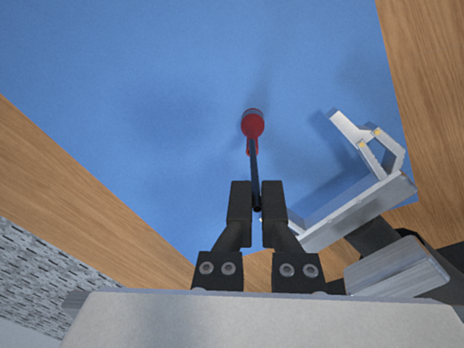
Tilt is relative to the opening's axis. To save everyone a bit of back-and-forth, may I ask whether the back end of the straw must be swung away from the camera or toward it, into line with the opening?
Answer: Away
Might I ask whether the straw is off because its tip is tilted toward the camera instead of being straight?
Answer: No
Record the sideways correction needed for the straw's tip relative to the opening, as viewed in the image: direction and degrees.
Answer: Right, 2°
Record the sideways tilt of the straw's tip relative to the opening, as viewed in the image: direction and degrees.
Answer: Left, 2°
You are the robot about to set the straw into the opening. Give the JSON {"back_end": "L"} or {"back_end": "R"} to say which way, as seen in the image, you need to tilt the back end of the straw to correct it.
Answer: {"back_end": "L"}
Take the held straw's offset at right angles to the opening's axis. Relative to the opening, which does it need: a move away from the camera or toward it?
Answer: away
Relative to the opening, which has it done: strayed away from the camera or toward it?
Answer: toward
